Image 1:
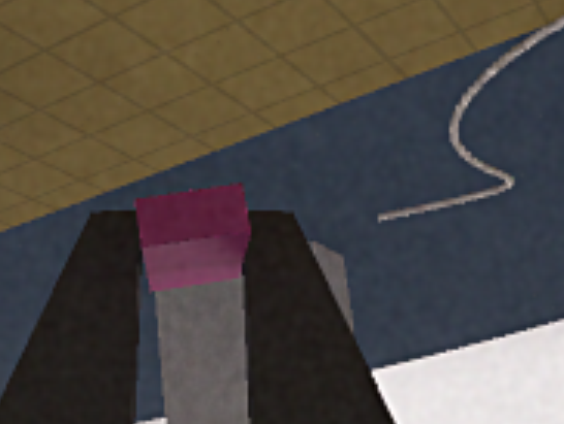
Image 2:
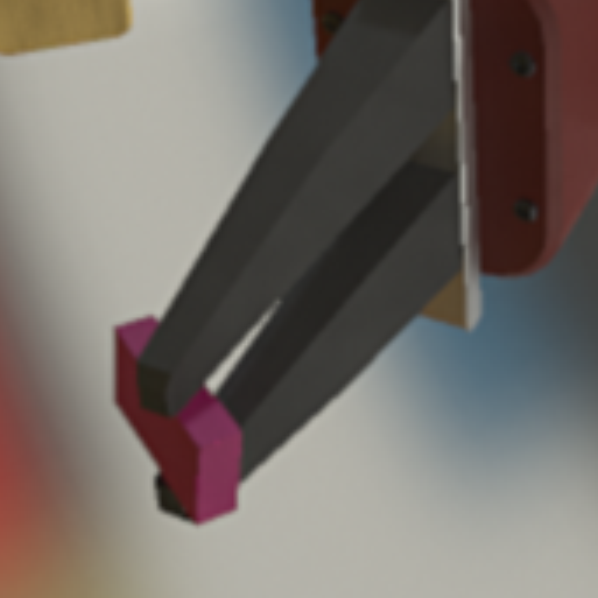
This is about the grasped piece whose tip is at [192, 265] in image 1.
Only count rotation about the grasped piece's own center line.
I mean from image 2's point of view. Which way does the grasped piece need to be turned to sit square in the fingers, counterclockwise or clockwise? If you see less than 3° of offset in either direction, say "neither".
counterclockwise

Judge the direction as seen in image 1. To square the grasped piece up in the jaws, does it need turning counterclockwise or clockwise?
clockwise

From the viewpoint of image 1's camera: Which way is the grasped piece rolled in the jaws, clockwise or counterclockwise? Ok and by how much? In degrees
counterclockwise, 9°
